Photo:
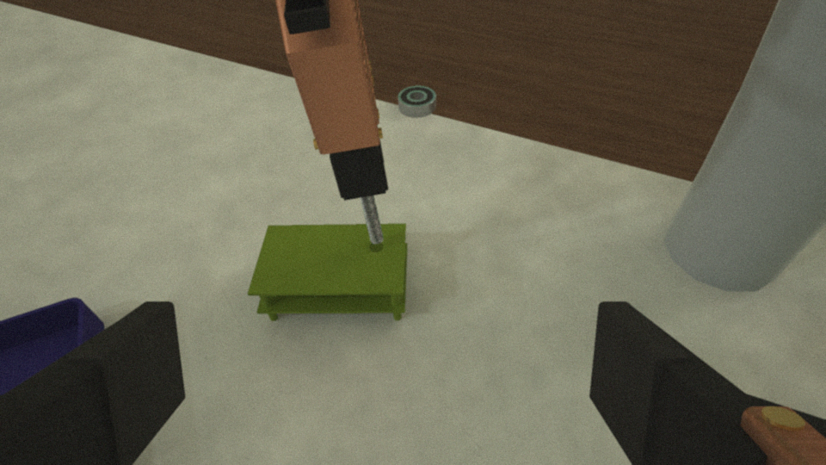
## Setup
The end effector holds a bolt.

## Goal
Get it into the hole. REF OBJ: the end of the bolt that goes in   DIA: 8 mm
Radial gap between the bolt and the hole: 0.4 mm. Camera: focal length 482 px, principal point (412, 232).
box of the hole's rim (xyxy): [369, 240, 383, 251]
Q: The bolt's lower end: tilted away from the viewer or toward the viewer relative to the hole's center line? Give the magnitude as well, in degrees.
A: 2 deg toward
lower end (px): (377, 239)
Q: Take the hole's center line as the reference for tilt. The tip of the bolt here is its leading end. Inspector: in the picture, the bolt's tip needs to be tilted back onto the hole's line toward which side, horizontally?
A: Left
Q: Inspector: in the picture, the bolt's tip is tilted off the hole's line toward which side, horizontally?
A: Right
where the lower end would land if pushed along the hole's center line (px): (378, 247)
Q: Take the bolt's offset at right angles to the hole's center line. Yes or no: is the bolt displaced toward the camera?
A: Yes
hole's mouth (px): (376, 245)
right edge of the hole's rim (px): (383, 244)
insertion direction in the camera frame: [0.04, 0.67, 0.74]
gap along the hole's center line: 7.3 mm
